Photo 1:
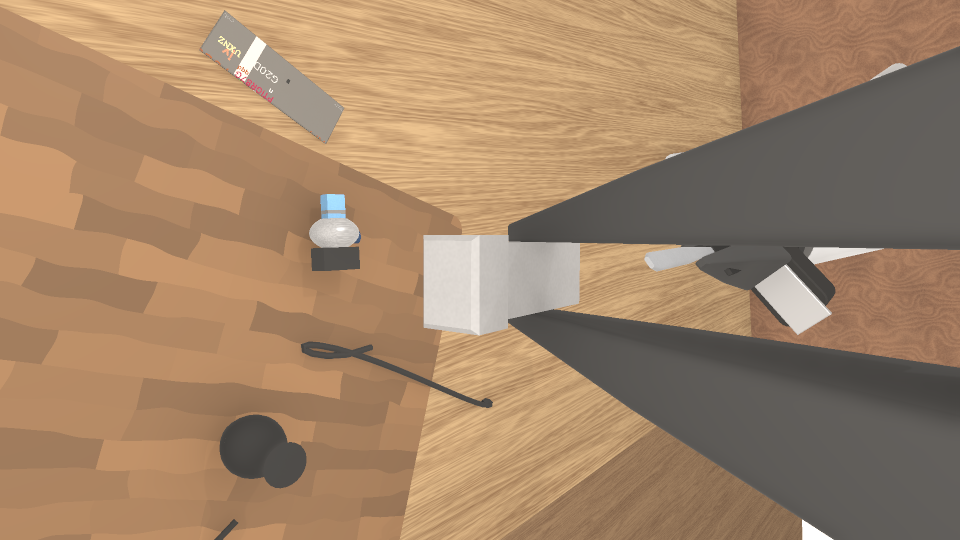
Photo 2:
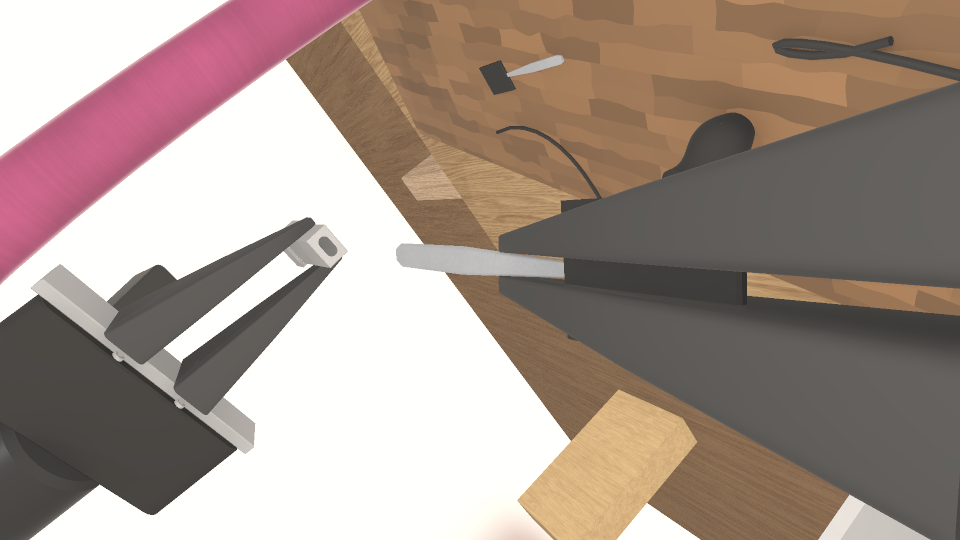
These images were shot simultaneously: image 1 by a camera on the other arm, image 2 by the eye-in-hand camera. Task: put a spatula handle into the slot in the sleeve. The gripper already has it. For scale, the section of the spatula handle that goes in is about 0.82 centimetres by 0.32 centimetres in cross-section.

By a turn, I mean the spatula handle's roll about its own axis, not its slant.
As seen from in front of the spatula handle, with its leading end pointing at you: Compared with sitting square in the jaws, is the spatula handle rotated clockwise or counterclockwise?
Clockwise
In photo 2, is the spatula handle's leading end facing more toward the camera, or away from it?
Away
